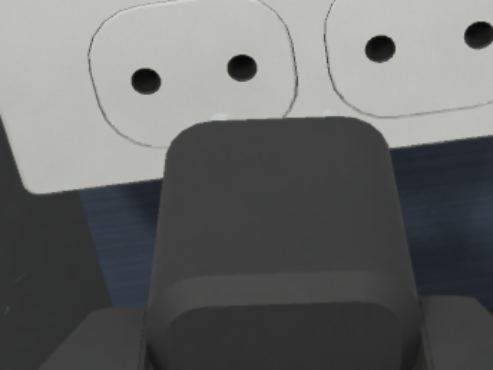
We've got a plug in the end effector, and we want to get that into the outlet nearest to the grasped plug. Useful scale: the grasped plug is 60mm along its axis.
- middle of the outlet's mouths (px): [193, 74]
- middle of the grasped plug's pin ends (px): [276, 119]
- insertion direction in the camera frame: [-0.01, -0.57, 0.82]
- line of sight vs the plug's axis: 30.5 degrees
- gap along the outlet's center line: 23.4 mm
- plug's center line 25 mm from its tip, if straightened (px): [278, 200]
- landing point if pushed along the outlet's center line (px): [273, 58]
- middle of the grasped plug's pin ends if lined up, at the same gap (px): [188, 137]
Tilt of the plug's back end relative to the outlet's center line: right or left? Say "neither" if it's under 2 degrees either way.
neither
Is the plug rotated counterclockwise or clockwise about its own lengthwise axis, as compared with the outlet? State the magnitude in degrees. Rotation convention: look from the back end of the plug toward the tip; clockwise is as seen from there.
6.4 degrees clockwise
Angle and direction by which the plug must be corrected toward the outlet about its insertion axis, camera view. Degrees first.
6.4° counterclockwise
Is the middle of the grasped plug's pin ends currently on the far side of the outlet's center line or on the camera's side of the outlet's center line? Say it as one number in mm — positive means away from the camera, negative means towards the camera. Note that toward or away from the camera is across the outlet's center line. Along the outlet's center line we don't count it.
-4.2
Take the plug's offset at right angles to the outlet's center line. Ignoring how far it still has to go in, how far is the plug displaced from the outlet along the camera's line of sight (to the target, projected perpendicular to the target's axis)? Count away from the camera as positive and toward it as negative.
-4.2 mm
